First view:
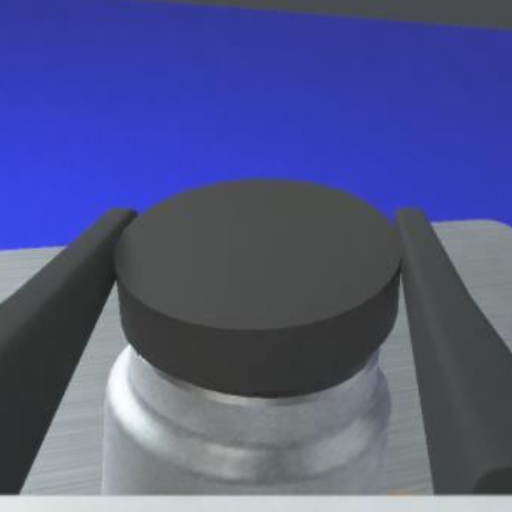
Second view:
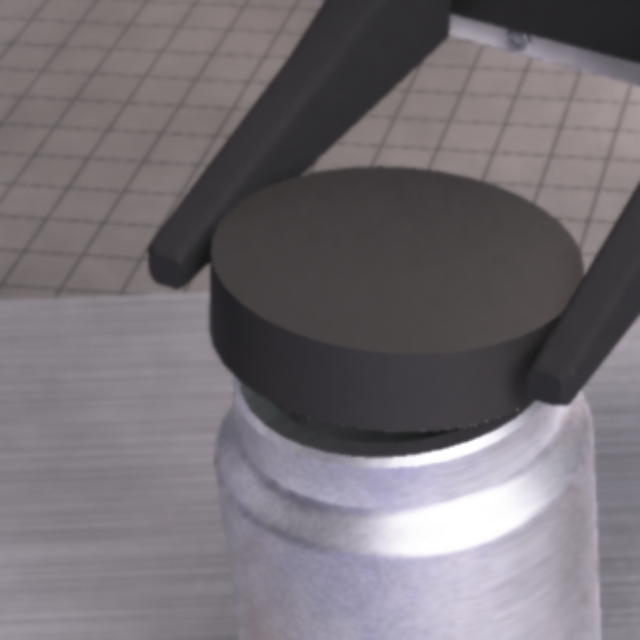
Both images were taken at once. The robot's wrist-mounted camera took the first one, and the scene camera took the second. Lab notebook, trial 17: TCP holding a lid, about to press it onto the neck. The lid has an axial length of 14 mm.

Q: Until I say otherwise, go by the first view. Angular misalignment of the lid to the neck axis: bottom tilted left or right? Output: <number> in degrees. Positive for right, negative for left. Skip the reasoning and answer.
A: 6
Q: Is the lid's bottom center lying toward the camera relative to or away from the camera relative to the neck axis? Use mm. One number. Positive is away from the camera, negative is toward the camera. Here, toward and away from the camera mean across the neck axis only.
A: 0.2
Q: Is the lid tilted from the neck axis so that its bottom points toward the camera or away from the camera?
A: Away
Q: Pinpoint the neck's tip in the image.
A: (258, 324)
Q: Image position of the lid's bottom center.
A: (261, 298)
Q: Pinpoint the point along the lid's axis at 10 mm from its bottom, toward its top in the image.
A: (260, 258)
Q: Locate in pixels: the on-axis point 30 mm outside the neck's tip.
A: (271, 197)
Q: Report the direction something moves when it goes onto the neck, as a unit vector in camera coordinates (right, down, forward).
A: [-0.12, 0.94, 0.31]
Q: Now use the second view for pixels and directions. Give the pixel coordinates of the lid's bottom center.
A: (393, 328)
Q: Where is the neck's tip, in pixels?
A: (397, 359)
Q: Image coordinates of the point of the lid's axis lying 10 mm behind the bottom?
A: (397, 275)
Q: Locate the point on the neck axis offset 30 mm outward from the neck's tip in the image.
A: (383, 203)
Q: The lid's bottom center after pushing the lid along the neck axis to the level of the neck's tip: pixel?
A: (396, 360)
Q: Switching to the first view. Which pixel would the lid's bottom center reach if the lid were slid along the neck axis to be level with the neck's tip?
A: (258, 323)
